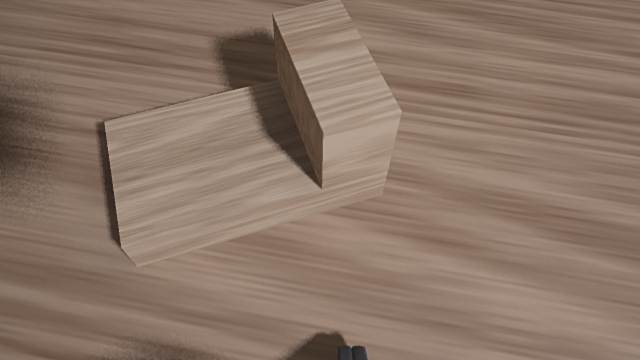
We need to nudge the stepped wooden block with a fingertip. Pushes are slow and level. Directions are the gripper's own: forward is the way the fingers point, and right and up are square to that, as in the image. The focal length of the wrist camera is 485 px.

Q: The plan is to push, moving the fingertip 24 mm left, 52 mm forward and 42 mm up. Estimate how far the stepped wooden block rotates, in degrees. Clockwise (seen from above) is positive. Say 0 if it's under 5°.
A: 0

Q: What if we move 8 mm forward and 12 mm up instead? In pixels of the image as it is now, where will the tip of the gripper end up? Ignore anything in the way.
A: (350, 303)
